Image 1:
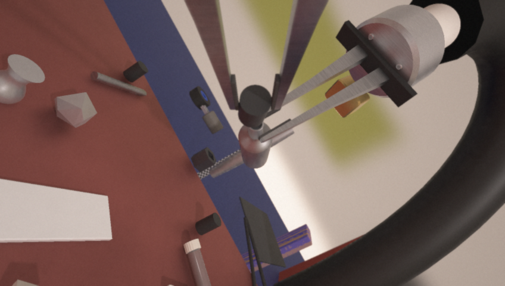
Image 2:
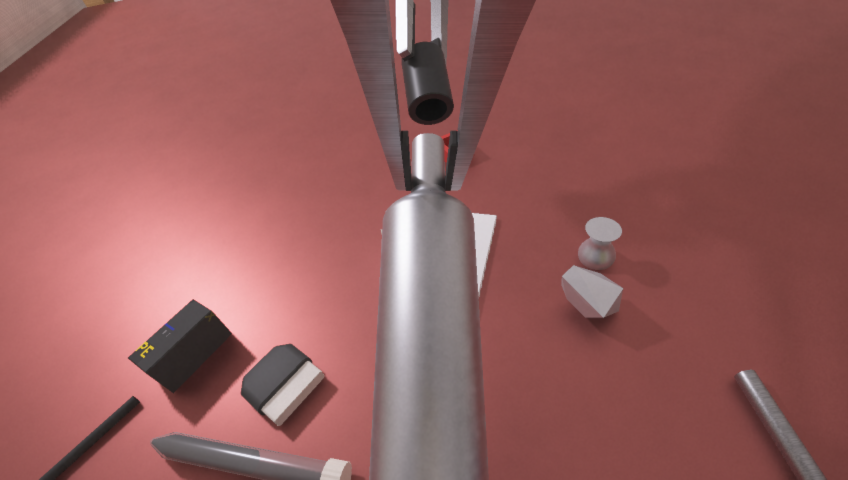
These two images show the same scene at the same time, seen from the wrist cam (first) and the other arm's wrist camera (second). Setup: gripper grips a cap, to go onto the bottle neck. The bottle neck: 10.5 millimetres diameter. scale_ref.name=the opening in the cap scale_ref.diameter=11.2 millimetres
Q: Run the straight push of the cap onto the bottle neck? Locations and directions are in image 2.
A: Not yet. Tilt the cap's tail end 7° right, pivoting on its leading end. Shift the cap 1 mm left and 3 mm closer to the camera. Then push it straight on.
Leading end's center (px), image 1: [251, 114]
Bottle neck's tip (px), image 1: [255, 123]
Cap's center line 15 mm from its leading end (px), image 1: [254, 106]
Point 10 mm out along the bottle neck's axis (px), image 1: [256, 117]
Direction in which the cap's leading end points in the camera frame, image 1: [-0.09, 0.18, 0.98]
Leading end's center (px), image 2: [431, 110]
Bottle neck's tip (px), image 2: [428, 143]
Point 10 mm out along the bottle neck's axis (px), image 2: [428, 119]
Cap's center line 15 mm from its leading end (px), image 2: [425, 78]
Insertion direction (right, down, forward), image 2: [0.00, 0.90, -0.44]
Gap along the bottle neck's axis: 17 mm
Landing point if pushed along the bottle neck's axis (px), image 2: [431, 148]
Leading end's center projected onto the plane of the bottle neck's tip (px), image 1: [251, 124]
